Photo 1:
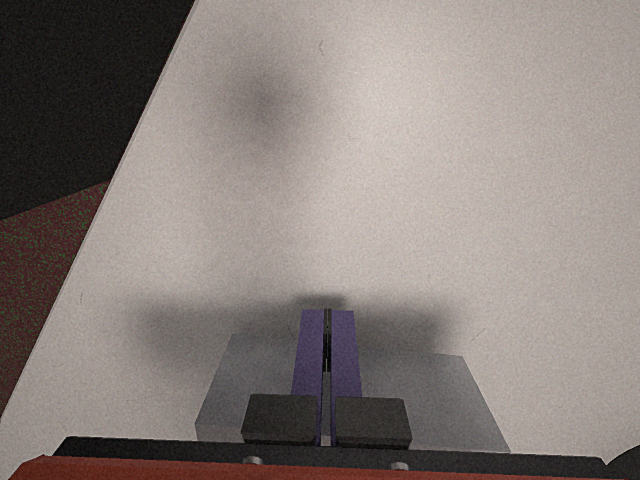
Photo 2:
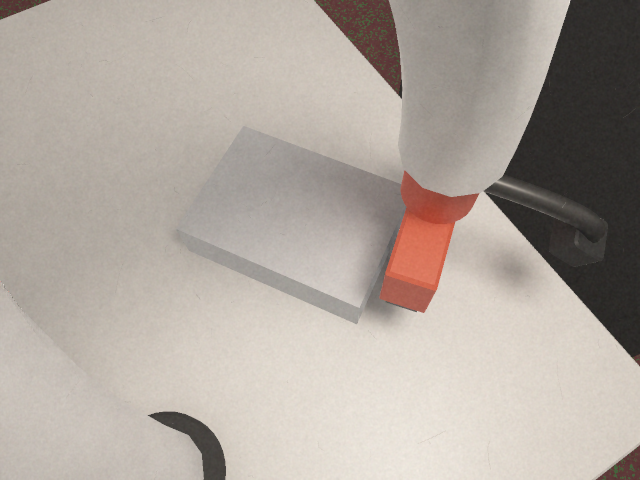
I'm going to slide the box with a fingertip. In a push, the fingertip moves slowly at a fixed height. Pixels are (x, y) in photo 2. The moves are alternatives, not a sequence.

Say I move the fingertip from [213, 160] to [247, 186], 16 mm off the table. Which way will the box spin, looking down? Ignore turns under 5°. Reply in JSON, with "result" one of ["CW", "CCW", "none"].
{"result": "none"}

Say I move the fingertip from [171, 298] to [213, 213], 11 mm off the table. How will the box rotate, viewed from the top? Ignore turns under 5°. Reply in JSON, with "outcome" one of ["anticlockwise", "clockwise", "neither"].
{"outcome": "clockwise"}

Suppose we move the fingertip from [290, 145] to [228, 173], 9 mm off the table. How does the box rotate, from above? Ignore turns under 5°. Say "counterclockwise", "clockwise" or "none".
counterclockwise

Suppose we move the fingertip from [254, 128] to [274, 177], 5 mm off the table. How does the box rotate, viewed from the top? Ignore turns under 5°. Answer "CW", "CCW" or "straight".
CCW

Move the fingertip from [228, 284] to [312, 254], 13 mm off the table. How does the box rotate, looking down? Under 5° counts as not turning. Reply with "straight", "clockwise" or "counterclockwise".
counterclockwise

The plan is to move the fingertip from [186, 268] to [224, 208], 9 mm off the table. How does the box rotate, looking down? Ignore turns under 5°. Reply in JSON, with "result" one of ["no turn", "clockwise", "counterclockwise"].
{"result": "clockwise"}

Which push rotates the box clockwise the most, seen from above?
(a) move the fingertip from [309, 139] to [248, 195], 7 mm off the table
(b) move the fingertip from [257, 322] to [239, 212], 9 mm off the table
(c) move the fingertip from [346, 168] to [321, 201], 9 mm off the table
(b)

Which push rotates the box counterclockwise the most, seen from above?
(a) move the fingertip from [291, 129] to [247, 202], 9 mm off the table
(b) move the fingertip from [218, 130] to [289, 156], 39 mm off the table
(a)

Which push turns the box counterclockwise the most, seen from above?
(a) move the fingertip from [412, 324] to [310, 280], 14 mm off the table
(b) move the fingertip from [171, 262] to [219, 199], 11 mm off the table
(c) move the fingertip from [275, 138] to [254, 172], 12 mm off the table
(c)
